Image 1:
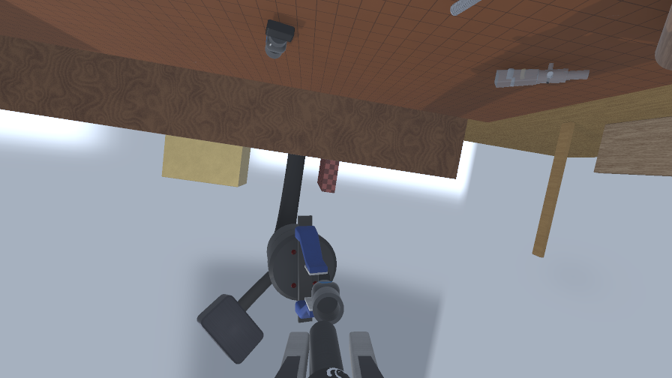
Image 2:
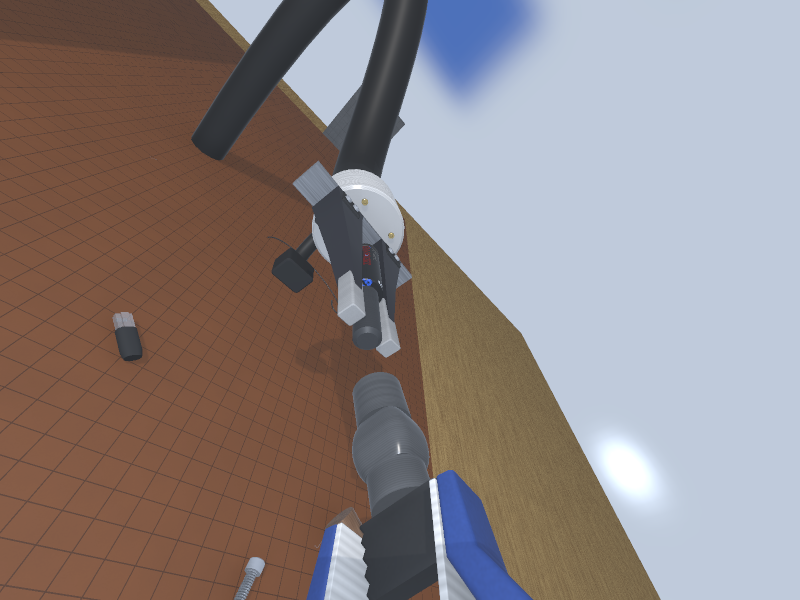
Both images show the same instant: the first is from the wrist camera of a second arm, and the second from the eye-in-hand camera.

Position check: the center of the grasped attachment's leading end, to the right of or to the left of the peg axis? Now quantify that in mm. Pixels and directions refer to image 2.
3.0 mm right
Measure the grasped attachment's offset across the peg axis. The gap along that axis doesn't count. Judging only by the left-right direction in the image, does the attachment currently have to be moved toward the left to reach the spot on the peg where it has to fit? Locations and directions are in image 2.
Yes
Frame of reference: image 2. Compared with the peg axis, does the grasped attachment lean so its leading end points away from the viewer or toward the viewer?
Away
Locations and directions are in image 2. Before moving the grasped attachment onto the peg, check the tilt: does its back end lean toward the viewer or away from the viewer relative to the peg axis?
Toward
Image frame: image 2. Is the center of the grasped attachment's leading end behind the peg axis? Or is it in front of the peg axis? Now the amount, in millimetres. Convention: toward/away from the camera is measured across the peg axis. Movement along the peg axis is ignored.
3.8 mm behind
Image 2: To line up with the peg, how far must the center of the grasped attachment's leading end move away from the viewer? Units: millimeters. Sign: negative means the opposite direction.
-3.8
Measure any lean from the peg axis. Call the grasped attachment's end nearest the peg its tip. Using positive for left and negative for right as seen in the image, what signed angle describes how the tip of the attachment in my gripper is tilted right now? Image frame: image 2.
7°
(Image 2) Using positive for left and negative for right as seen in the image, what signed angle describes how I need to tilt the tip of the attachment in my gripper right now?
-7°
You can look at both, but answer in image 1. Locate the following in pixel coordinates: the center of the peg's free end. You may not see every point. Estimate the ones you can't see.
[322, 332]
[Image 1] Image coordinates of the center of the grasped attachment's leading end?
[328, 309]
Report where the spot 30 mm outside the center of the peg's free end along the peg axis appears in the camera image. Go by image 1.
[320, 307]
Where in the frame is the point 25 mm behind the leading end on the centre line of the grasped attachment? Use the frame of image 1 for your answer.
[326, 298]
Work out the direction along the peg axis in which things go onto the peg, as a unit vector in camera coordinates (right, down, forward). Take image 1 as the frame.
[0.08, 0.02, -1.00]
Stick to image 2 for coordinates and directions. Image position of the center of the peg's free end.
[367, 341]
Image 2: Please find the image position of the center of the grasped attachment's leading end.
[376, 390]
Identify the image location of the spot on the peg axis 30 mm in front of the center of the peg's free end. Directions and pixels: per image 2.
[369, 390]
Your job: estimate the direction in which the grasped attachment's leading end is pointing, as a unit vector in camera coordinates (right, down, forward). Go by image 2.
[-0.22, -0.47, 0.86]
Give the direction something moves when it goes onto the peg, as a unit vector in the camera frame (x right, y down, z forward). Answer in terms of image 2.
[-0.11, -0.55, 0.83]
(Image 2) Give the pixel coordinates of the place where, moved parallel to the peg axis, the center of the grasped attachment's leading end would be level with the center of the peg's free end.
[374, 347]
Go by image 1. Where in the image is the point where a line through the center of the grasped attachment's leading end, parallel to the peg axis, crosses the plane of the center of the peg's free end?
[332, 332]
